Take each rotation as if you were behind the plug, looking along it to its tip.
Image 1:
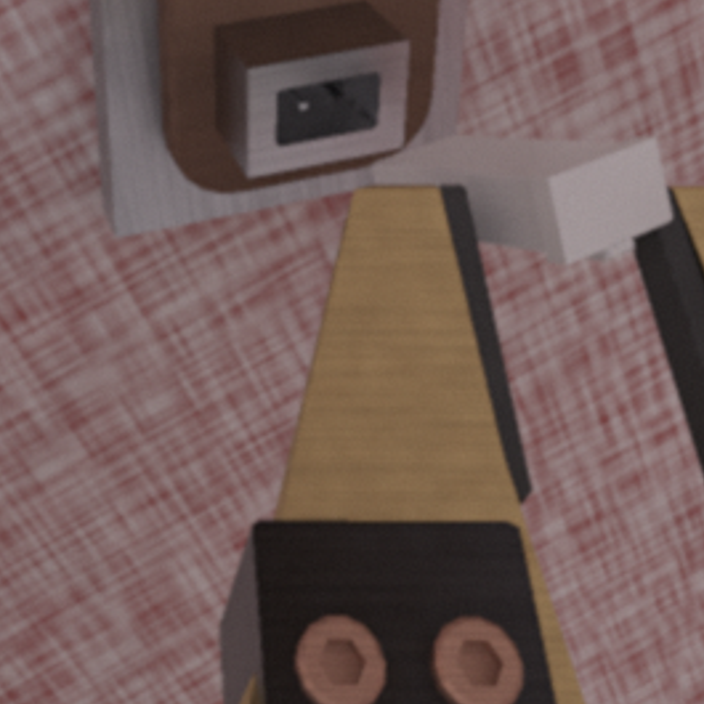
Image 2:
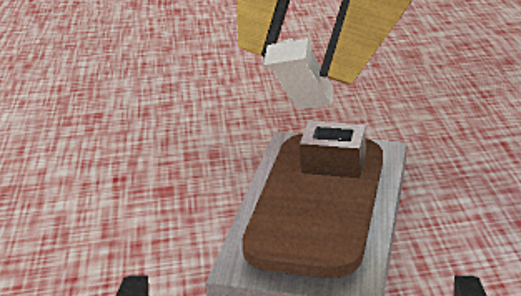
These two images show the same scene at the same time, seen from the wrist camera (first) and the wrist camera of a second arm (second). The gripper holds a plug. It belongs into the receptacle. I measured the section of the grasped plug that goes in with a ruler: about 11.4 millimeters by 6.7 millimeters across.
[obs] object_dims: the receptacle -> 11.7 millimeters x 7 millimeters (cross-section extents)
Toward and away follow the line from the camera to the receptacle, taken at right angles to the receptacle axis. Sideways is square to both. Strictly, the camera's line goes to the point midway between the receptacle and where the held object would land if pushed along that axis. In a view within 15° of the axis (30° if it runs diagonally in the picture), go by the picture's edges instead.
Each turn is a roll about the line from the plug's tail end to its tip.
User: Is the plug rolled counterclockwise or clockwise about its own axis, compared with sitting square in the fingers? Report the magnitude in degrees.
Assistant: Counterclockwise, 14°

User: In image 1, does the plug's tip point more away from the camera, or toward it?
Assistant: Away

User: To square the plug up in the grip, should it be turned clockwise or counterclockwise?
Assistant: Clockwise
